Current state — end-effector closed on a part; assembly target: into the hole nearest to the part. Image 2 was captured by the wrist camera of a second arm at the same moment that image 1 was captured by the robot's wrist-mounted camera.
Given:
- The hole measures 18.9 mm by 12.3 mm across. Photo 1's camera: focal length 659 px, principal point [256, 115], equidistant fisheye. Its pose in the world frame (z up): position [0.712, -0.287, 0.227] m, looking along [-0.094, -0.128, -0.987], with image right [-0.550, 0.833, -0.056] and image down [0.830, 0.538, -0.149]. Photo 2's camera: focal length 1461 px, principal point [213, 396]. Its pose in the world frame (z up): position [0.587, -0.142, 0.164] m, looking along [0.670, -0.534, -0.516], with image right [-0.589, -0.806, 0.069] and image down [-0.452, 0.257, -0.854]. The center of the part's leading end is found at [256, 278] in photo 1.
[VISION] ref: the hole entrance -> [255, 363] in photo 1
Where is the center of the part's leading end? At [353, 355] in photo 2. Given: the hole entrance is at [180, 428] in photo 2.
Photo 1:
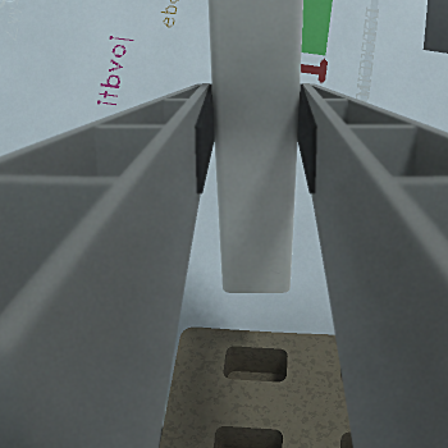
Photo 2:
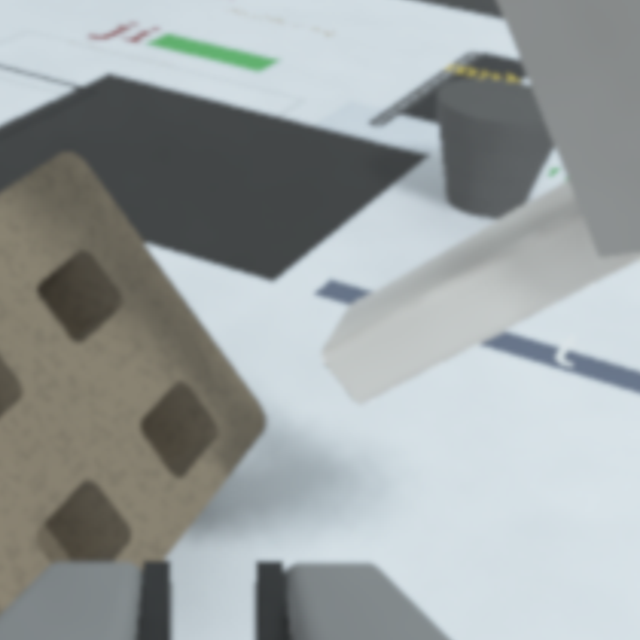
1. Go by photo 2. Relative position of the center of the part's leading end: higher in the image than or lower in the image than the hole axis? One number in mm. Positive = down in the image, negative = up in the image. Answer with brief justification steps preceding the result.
Leading end at [353, 355], hole at [180, 428]
Gap along the axis ≈ 36.5 mm
Pushed straight in, it lands at [191, 444]
Its miss has a component of 19.5 px down in the image
Scale that way ≈ 5.79 px/mm
Offset = 19.5 / 5.79 = 3.4 mm
=> 3.4
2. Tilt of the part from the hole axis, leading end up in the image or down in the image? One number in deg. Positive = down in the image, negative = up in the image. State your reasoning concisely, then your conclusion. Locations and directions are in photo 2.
Leading end at [353, 355]
30 mm back along its center line: [510, 269]
If it were straight, that would be at [510, 269]
The difference has a component of 0.0 px up in the image
At about 6.83 px/mm, that's 0.0 / 6.83 = 0.0 mm
Its back end leans asin(0.0 / 30) = 0° that way
=> 0
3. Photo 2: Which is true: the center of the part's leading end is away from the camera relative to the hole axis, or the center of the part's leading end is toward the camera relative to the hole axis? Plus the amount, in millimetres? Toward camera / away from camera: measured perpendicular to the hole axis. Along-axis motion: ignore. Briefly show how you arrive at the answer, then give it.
Photo 2: leading end at [353, 355], hole at [180, 428]
Photo 1: leading end at [256, 278], hole at [255, 363]
Let g be the gap along the axis, d the offset away from photo 2's camera, and s the offset downward in photo 2
s ≈ 3.4 mm
In photo 2 it looks 29.6 mm out along the axis: 0.8 g + 0.6 d - 0.01 s = 29.6
In photo 1 it looks 0.3 mm across the axis (right is positive): -0.96 d + 0.29 s = 0.3
Solving: g = 36.5 mm, d = 0.7 mm
=> away, 0.7 mm
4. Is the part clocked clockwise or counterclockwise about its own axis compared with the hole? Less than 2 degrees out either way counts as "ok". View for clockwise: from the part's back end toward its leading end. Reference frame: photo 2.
counterclockwise
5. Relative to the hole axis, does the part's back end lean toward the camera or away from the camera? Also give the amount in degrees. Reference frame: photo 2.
0 degrees
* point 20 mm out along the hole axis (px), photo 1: [255, 325]
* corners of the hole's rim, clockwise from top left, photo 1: [226, 345], [288, 349], [286, 382], [222, 378]
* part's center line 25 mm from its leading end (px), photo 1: [256, 210]
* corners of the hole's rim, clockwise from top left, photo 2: [181, 375], [222, 430], [178, 483], [134, 425]
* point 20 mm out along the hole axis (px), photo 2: [264, 381]
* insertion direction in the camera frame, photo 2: [-0.71, 0.40, 0.58]
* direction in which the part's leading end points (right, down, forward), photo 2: [-0.71, 0.40, 0.58]
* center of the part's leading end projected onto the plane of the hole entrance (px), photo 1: [256, 354]
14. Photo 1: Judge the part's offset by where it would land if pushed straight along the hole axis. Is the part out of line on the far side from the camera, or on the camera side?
On the far side from the camera, 3.4 mm.
